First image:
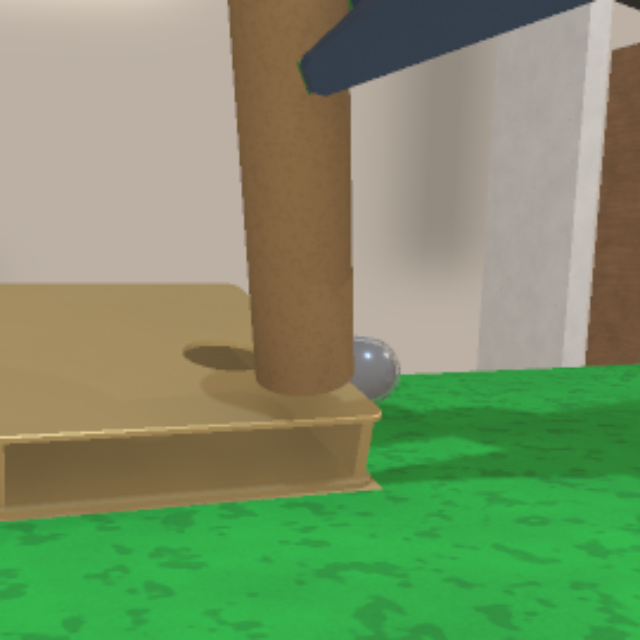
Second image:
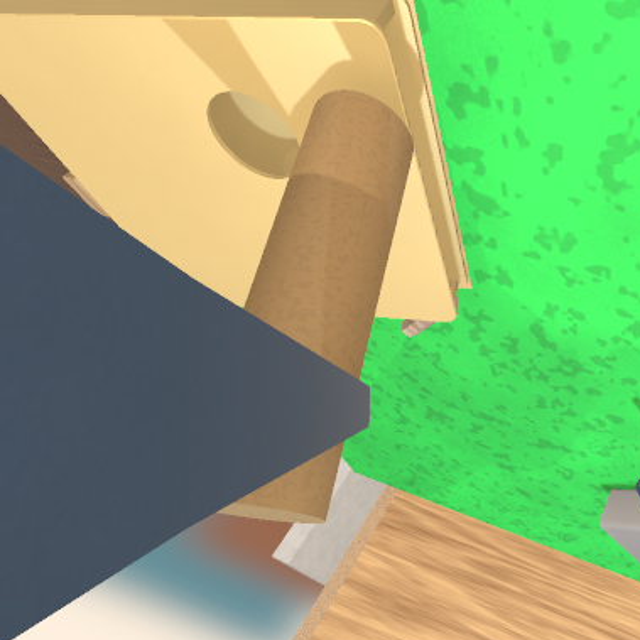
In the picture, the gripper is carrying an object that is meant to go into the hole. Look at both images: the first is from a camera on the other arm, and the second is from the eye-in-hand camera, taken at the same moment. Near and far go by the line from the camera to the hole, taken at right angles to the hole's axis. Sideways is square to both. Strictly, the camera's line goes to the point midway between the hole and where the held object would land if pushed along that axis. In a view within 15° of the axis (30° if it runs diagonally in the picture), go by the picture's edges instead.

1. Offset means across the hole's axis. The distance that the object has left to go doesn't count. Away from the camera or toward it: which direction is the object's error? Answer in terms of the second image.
Toward the camera.
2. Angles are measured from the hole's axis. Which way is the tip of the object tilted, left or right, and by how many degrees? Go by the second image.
Left, 10 degrees
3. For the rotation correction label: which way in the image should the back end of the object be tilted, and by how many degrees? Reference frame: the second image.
Left, 10°
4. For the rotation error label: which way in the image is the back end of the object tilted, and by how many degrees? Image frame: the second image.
Right, 10°
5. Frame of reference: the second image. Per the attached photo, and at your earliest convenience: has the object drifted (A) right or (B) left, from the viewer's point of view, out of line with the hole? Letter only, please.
A
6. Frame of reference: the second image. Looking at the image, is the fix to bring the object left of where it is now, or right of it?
The fix is to bring it left.
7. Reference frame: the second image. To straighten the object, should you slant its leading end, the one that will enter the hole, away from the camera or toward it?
away
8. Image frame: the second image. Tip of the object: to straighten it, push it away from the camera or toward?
Away
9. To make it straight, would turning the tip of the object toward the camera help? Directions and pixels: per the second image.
No
